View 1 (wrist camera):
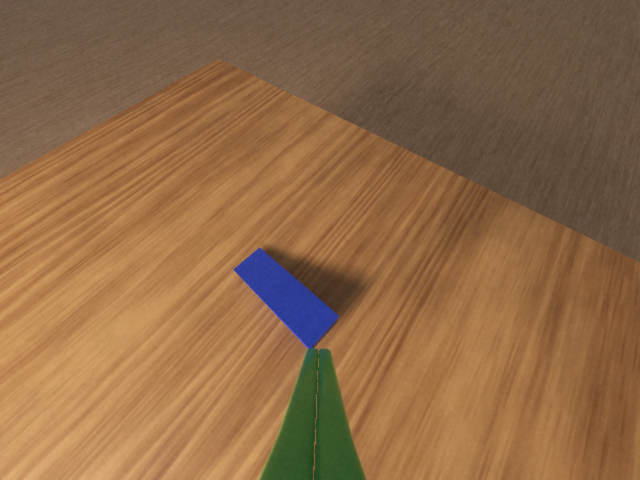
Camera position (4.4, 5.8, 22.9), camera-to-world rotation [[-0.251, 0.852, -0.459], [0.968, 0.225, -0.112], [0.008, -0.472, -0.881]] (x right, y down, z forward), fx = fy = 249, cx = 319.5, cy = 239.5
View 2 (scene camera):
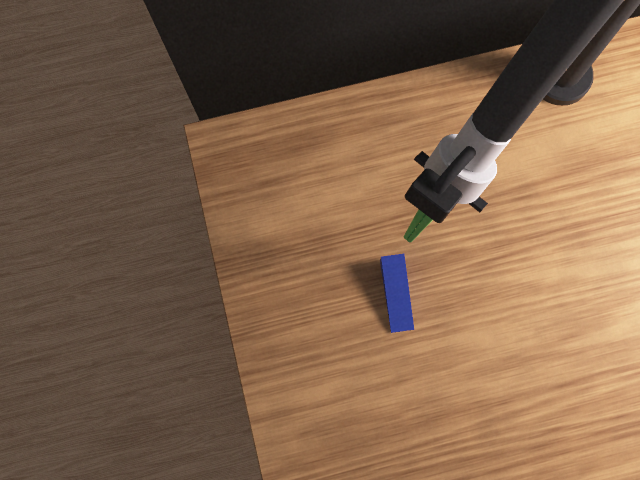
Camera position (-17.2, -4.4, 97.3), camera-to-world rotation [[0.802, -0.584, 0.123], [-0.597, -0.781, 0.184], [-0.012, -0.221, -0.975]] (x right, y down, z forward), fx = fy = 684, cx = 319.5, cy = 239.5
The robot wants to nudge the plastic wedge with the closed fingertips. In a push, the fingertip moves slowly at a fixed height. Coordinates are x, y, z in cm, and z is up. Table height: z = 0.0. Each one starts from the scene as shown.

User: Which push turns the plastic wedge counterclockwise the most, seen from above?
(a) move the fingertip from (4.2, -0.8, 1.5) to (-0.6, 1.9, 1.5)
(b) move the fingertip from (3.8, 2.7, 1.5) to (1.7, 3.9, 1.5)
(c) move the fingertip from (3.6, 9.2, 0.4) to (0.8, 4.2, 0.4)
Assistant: (b)

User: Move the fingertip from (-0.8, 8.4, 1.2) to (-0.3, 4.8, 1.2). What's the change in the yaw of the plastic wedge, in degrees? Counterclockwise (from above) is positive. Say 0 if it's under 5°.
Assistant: -6

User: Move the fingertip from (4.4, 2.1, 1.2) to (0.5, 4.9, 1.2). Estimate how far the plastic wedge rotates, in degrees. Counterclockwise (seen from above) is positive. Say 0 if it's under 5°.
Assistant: 27

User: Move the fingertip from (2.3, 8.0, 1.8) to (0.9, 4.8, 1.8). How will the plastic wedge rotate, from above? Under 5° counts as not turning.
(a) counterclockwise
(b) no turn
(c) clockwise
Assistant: b

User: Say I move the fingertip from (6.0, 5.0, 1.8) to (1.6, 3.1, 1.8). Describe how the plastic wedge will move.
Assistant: It slides, and turns counterclockwise by about 10° (seen from above).

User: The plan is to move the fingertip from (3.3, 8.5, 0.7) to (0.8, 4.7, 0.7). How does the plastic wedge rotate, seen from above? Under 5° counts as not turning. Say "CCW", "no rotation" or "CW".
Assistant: no rotation

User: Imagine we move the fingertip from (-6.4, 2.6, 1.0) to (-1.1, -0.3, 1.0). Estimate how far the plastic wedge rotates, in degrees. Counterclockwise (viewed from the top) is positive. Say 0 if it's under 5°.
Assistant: 29

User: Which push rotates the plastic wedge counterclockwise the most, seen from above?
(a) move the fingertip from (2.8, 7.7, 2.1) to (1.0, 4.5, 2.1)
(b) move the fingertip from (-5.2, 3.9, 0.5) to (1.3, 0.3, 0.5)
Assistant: (b)

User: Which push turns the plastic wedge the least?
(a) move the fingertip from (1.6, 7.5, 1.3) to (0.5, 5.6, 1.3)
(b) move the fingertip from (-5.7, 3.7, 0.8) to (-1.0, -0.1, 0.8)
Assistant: (a)
